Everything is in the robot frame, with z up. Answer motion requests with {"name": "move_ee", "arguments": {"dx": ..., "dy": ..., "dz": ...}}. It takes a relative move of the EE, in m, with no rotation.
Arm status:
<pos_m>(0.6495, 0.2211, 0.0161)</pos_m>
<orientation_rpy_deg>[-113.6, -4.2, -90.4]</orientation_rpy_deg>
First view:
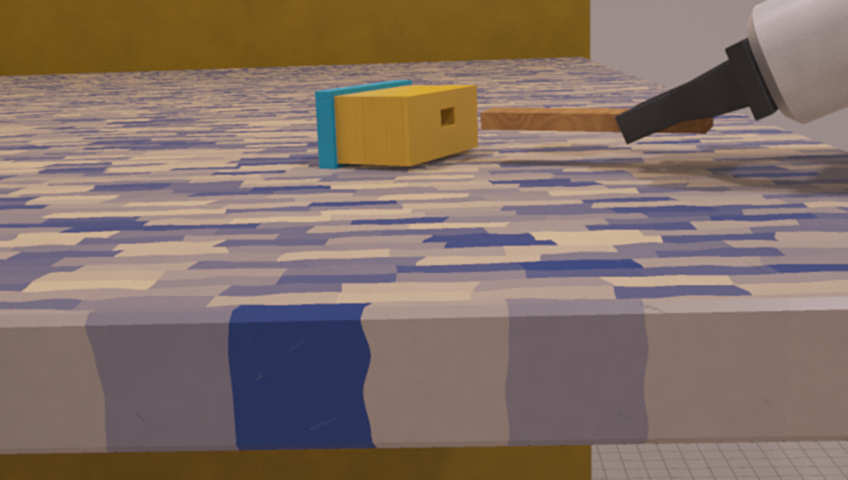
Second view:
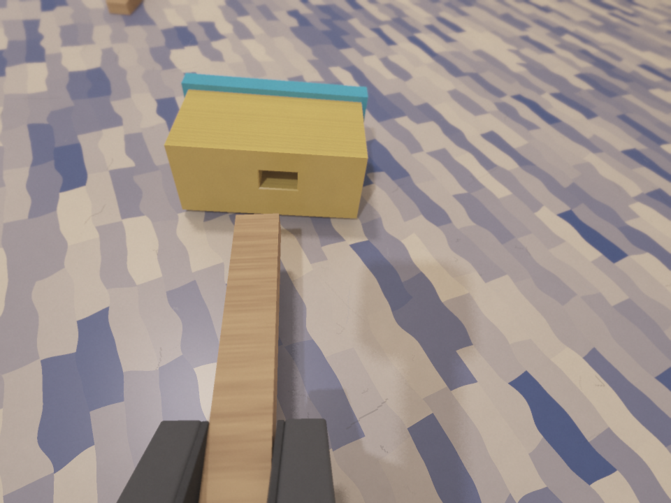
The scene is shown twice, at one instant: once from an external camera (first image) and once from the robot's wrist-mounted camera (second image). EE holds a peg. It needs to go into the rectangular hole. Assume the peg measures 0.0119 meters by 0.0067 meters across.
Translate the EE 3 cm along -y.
{"name": "move_ee", "arguments": {"dx": 0.0000, "dy": -0.0300, "dz": 0.0000}}
